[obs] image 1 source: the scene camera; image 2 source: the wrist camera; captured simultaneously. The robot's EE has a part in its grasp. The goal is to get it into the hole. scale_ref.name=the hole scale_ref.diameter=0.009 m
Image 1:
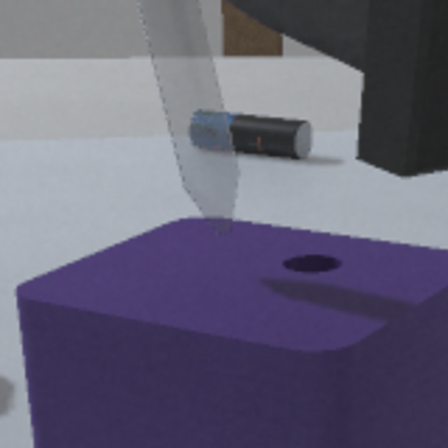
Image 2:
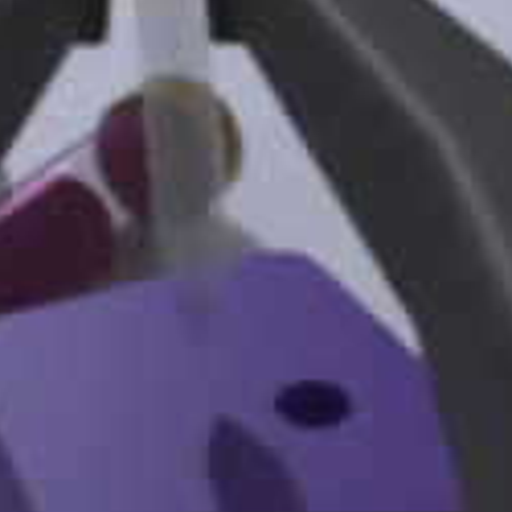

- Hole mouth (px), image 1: (312, 263)
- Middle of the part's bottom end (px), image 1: (224, 233)
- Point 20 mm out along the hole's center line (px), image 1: (313, 120)
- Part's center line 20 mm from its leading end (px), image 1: (188, 86)
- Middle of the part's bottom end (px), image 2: (201, 337)
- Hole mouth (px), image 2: (312, 404)
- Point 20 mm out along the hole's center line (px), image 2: (312, 239)
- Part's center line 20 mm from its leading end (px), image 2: (185, 160)
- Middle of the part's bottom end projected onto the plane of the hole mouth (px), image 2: (202, 380)
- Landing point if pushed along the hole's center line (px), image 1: (225, 271)
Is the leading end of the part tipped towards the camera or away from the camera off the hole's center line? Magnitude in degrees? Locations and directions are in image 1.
12 deg towards
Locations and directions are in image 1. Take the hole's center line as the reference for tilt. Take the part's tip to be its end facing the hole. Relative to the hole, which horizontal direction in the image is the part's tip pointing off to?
Right
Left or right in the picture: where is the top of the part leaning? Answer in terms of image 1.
Left
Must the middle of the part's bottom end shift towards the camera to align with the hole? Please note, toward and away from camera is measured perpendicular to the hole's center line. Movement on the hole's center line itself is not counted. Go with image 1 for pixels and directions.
No
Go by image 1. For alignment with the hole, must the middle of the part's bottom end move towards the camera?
No
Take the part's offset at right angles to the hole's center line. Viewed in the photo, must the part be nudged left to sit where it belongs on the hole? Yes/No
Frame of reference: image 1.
No
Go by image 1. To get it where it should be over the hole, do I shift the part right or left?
right
